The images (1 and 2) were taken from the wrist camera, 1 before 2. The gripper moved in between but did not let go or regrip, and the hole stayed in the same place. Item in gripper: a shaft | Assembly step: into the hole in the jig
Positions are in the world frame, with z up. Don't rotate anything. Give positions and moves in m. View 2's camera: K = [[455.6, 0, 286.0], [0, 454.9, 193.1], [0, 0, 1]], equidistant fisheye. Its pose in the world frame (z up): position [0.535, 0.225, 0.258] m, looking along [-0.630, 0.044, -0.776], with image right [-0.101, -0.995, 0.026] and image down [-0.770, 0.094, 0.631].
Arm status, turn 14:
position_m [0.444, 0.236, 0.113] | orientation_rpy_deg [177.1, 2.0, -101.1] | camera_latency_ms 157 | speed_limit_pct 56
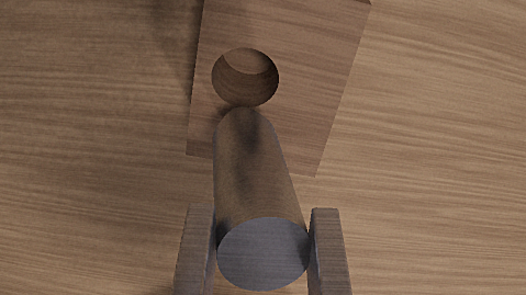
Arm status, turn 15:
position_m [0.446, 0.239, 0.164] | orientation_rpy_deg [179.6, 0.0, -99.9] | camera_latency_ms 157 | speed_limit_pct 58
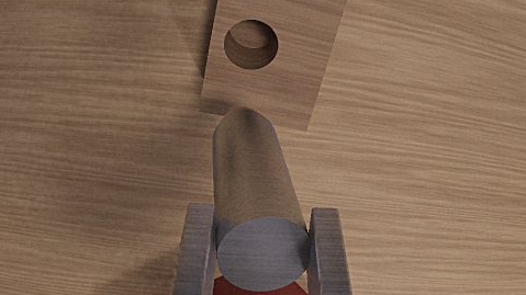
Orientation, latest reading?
[179.6, 0.0, -99.9]

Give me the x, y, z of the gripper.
[0.446, 0.239, 0.164]

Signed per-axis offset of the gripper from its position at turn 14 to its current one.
[0.002, 0.003, 0.051]

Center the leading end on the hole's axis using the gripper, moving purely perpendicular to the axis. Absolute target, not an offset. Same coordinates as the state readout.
[0.463, 0.235, 0.164]

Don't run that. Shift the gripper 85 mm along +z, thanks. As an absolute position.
[0.446, 0.239, 0.249]
